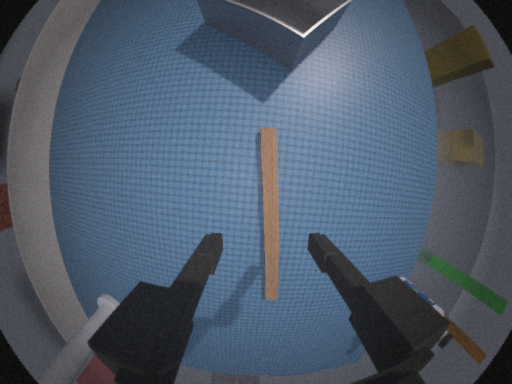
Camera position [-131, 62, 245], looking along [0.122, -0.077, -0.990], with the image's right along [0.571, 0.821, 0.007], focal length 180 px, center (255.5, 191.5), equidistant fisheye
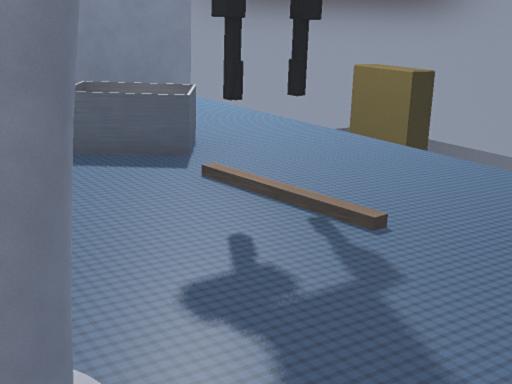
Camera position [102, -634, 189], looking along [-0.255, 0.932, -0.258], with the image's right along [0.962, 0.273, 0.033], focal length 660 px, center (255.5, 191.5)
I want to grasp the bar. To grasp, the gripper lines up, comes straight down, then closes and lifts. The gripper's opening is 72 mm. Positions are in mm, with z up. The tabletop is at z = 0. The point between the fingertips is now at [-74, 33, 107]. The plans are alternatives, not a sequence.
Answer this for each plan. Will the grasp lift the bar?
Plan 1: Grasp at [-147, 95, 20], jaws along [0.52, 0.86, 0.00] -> No.
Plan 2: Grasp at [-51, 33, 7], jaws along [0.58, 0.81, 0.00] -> Yes.
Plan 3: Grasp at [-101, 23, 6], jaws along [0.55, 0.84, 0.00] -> No.
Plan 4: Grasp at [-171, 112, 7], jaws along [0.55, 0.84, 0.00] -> No.
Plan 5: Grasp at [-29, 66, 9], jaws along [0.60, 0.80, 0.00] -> No.
